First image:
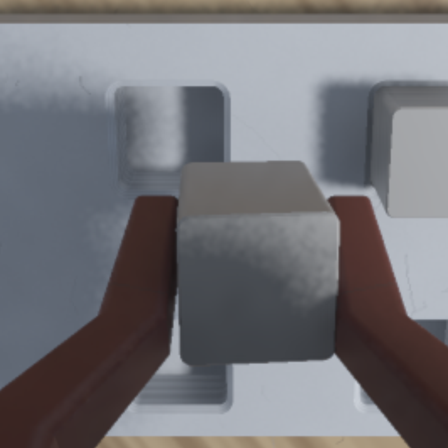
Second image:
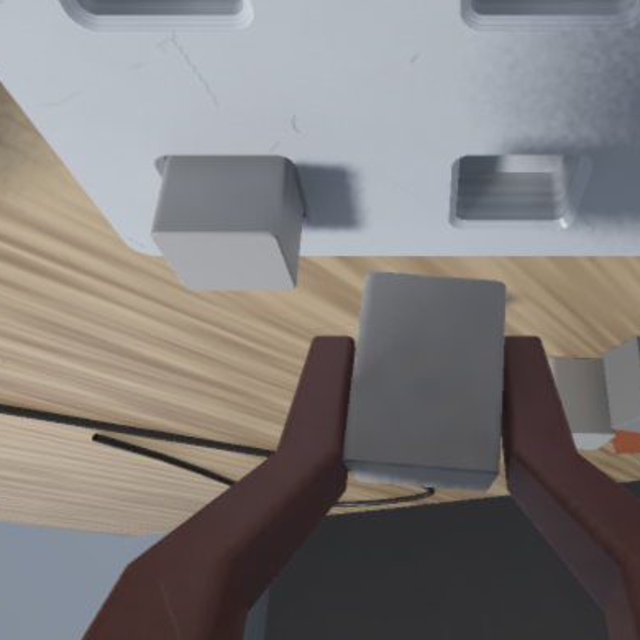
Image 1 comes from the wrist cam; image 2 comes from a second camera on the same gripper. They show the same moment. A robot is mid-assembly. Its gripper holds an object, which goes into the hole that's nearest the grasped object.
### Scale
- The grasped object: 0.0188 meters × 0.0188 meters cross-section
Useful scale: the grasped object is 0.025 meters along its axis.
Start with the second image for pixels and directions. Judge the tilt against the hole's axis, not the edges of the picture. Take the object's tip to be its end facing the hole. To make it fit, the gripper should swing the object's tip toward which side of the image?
Left
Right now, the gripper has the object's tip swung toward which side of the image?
Right
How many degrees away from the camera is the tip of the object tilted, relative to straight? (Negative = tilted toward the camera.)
-4°
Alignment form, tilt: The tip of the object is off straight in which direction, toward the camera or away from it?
The tip is off straight by 4° toward the camera.
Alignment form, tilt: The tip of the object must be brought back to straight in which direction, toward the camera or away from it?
The tip must be brought back 4° away from the camera.
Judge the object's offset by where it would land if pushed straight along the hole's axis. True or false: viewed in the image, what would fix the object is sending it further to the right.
True
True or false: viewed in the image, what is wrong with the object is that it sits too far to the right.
False
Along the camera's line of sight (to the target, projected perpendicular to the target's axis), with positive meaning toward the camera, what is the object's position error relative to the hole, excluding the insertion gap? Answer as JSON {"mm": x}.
{"mm": 7.2}
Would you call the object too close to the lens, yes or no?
Yes
